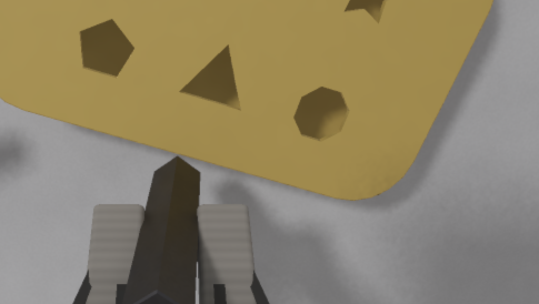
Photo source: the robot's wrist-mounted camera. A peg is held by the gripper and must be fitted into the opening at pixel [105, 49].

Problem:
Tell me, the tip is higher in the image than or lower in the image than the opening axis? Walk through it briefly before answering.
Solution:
Tip at (177, 178), opening at (105, 49)
Gap along the axis ≈ 7.5 mm
Pushed straight in, it lands at (177, 168)
Its miss has a component of 118.6 px down in the image
Scale that way ≈ 4.16 px/mm
Offset = 118.6 / 4.16 = 28.5 mm
Final answer: lower
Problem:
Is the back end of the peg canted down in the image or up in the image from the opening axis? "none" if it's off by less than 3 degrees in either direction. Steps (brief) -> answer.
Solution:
Tip at (177, 178)
50 mm back along its center line: (162, 286)
If it were straight, that would be at (180, 283)
The difference has a component of 3.9 px down in the image
At about 5.25 px/mm, that's 3.9 / 5.25 = 0.7 mm
Its back end leans asin(0.7 / 50) = 1° that way, so its tip points up in the image
Final answer: none
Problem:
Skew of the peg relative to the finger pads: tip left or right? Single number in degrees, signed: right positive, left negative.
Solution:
+3
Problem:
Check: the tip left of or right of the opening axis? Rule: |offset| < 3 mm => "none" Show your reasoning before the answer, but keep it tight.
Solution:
Tip at (177, 178), opening at (105, 49)
Gap along the axis ≈ 7.5 mm
Pushed straight in, it lands at (177, 168)
Its miss has a component of 69.1 px right
Scale that way ≈ 4.17 px/mm
Offset = 69.1 / 4.17 = 16.6 mm
Final answer: right
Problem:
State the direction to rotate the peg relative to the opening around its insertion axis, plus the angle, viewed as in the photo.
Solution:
clockwise, 16°
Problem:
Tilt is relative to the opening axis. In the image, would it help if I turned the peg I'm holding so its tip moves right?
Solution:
No
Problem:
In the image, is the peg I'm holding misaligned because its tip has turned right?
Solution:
Yes
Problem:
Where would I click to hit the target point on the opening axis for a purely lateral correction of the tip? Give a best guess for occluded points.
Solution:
(101, 54)
